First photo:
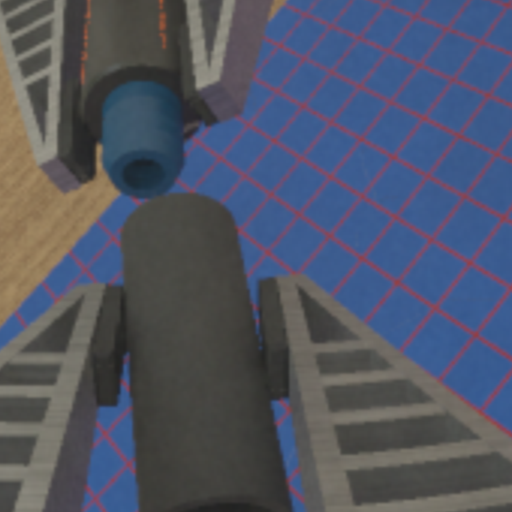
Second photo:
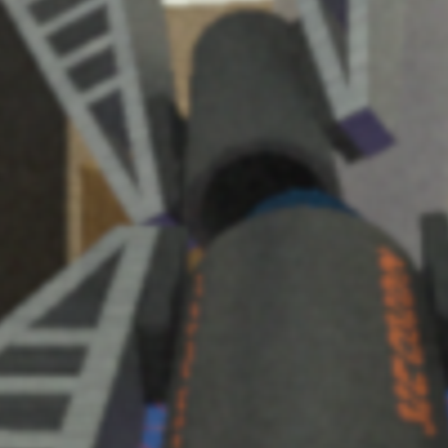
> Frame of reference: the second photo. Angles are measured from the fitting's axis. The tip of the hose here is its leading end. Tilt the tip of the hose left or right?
Left
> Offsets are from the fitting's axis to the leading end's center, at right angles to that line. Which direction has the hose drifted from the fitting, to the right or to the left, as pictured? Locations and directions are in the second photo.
It has drifted to the left.
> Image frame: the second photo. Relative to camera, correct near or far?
Near
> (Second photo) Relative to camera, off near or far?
Far
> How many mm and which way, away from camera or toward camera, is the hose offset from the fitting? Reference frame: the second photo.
2 mm away from the camera.
